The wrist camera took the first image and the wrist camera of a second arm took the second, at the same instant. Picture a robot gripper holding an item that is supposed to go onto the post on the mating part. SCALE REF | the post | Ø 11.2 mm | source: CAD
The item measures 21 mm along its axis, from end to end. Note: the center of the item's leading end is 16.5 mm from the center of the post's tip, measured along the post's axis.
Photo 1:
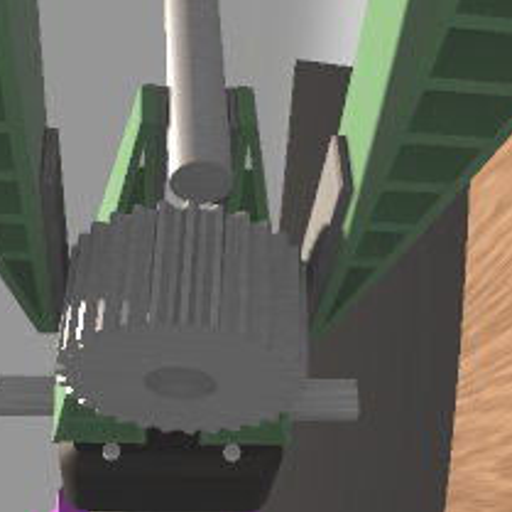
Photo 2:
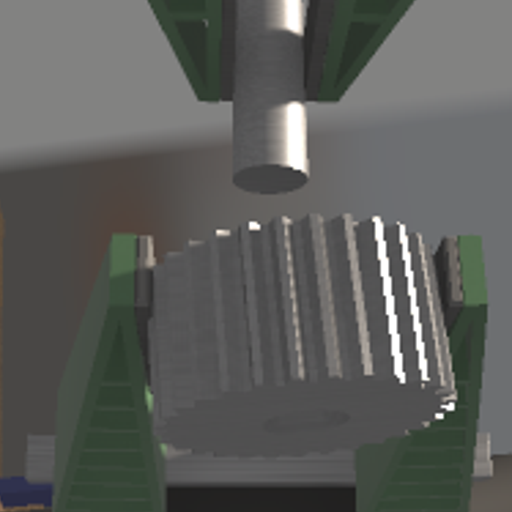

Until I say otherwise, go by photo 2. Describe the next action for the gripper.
Tilt the item's rear end 5 degrees left and 4 degrees to the far side, pivoting on its leading end. Move the item 2.7 mm left and 3.8 mm to the far side. Then guide it straight on.
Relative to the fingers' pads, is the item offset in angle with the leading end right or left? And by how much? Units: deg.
Left, 4 degrees
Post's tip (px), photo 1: x=200, y=183
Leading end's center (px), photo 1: x=188, y=271
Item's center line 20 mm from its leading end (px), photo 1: x=180, y=378
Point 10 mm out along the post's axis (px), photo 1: x=202, y=227
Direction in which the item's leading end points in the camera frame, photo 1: [0.09, -0.89, 0.44]
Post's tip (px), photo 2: x=270, y=179
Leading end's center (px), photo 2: x=290, y=277
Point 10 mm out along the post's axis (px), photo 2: x=271, y=243
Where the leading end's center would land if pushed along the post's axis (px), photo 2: x=288, y=169
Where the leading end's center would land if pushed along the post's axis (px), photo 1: x=186, y=197
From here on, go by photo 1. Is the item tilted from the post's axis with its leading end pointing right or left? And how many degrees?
Right, 5 degrees
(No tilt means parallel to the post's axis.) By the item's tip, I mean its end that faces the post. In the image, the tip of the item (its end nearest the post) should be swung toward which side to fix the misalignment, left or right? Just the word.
left
